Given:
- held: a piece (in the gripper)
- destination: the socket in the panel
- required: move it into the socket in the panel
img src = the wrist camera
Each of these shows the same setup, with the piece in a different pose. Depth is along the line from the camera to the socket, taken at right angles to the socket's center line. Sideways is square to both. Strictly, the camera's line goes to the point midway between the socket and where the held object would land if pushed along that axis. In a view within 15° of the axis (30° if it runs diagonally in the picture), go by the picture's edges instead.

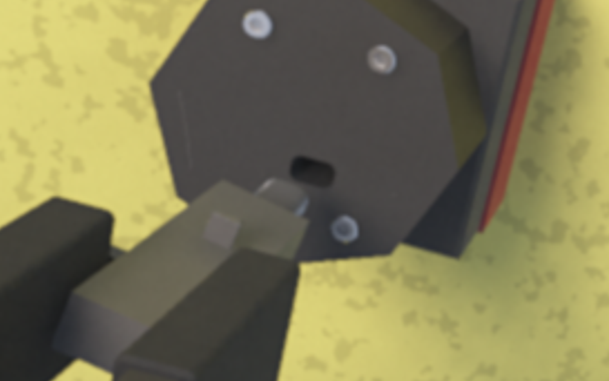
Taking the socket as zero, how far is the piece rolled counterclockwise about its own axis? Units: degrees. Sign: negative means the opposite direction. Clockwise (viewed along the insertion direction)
-11

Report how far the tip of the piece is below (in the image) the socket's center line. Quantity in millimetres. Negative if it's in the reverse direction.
0.0

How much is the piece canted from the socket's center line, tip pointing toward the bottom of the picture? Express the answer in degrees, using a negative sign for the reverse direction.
0

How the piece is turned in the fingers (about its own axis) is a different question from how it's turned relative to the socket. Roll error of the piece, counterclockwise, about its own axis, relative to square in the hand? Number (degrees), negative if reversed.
-11

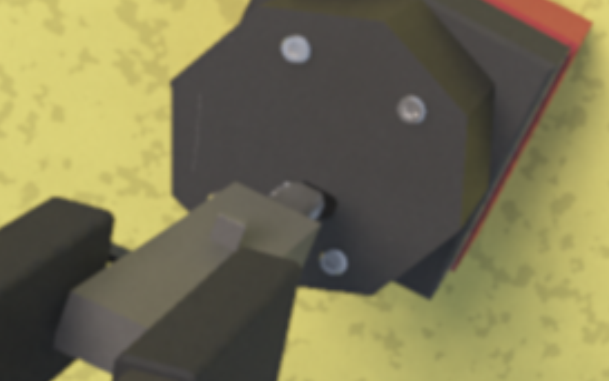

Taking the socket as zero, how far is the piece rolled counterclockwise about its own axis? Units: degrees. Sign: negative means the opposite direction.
3

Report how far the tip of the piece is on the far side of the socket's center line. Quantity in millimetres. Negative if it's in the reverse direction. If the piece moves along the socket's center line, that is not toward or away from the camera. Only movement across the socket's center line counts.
-4.1

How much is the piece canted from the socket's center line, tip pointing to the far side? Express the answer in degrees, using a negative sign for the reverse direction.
-2

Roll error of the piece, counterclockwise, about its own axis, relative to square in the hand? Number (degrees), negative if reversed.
-10
